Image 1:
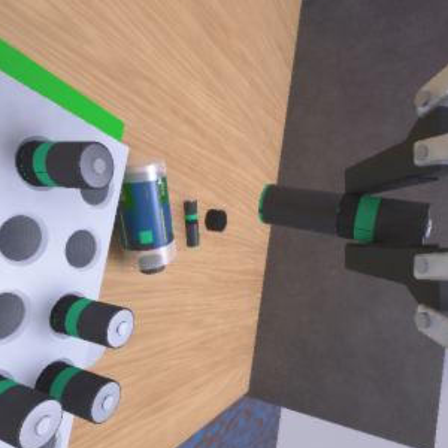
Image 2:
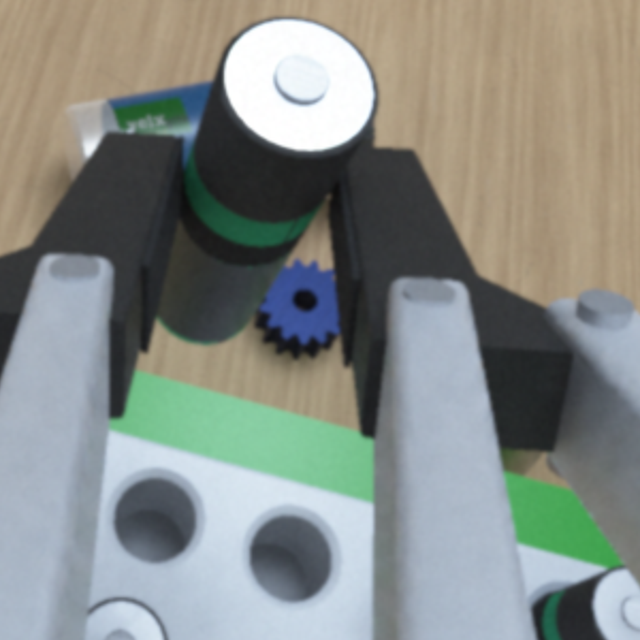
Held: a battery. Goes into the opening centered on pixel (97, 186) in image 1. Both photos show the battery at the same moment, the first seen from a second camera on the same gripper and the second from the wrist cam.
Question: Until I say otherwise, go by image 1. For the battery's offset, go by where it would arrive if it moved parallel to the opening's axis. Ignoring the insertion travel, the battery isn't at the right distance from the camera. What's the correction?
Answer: Bring it closer to the camera.
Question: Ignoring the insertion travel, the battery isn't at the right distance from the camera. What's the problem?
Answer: It's too far from the camera.
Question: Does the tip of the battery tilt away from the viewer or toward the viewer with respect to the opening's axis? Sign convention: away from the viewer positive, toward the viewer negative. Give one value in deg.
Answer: 4
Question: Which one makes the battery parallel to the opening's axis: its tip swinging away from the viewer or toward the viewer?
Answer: toward
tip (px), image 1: (266, 203)
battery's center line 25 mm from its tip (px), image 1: (320, 211)
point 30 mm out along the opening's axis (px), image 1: (146, 189)
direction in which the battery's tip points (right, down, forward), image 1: [-0.87, -0.18, 0.45]
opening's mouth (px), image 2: (155, 517)
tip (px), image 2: (202, 293)
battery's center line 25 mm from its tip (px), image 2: (230, 231)
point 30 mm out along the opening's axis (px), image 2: (164, 483)
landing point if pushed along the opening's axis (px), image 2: (168, 440)
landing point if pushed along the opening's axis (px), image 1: (122, 193)
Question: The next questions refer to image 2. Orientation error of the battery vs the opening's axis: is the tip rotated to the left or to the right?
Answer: left
